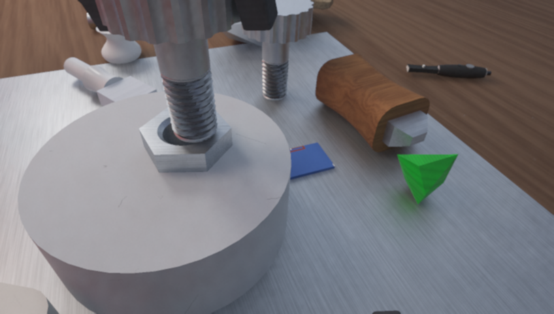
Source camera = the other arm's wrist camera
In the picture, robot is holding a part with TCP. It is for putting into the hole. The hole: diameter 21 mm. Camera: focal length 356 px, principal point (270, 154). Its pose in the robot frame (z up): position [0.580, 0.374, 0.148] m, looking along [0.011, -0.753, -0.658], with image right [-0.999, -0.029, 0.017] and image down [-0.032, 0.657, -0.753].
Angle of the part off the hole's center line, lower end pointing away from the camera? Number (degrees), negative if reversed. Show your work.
If it were straight, the part would be seen about 54° from end-on
It's seen about 51° from end-on
Its upper end leans 54 - 51 = 3° closer to the camera, so its lower end points farther from the camera
Answer: +3
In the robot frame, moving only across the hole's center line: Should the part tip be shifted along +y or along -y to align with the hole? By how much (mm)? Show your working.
Move right ≈ -4.5 mm, along [-0.96, -0.29, 0.00]
Move farther from the camera ≈ 3.7 mm, along [0.29, -0.96, 0.00]
y: -4.5 × -0.29 + 3.7 × -0.96 = -2.2 mm
Answer: -y, 2.2 mm
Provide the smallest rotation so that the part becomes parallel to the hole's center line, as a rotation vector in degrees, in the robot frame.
[2, 0, 0]
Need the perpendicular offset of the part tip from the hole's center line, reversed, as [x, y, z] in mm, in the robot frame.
[5.3, -2.3, 0.0]
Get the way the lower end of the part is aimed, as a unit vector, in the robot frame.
[0.00, -0.04, -1.00]
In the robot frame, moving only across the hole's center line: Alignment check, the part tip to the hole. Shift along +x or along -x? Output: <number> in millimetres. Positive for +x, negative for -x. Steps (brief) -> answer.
Move right ≈ -4.5 mm, along [-0.96, -0.29, 0.00]
Move farther from the camera ≈ 3.7 mm, along [0.29, -0.96, 0.00]
x: -4.5 × -0.96 + 3.7 × 0.29 = 5.4 mm
Answer: +5.4
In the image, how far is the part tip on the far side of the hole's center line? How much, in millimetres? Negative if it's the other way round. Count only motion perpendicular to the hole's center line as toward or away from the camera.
-3.7
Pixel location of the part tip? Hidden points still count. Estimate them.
(195, 129)
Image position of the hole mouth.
(185, 128)
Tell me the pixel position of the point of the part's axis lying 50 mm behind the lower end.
(176, 18)
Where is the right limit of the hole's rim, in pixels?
(208, 124)
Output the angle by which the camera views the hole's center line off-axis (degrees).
54°
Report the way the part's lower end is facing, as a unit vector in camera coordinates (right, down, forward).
[-0.01, 0.72, 0.69]
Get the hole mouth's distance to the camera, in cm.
16.7 cm
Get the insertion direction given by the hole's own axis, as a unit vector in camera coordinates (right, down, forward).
[-0.02, 0.75, 0.66]
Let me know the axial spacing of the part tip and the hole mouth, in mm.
1.4 mm
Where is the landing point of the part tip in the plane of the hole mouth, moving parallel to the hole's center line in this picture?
(196, 131)
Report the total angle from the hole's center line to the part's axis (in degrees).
2°
